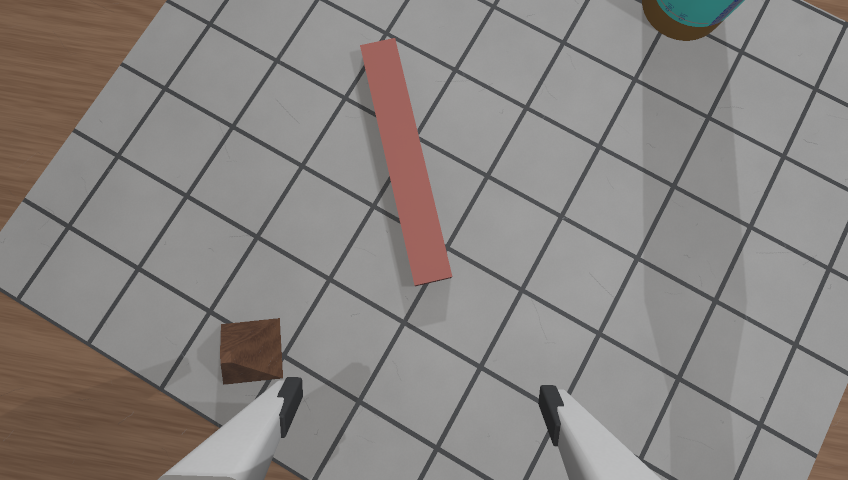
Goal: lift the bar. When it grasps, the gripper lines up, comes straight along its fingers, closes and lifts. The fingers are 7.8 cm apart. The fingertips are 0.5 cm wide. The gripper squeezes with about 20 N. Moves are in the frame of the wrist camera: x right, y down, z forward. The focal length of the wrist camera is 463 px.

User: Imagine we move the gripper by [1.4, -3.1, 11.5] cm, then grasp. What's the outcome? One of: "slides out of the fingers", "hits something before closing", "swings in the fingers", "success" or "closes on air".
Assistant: success
